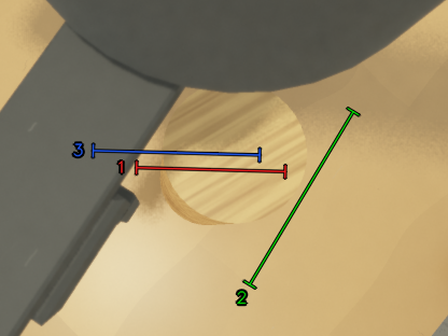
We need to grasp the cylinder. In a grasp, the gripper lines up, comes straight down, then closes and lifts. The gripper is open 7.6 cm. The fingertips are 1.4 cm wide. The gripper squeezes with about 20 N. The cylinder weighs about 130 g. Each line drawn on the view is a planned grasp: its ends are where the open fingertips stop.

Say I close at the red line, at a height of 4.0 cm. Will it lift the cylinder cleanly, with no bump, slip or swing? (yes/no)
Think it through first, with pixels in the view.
Open fingertips: (136, 167) and (285, 171)
Way in: clear.
The fingers overlap it by 5.0 cm from their tips.
Width at the pads: 5.6 cm
Once gripped, the pads press on it head-on.
Weight: about 130 g
Center of mass: (217, 167), 0.1 cm horizontally from the middle of where it's gripped
The pads can hold that.
Answer: yes
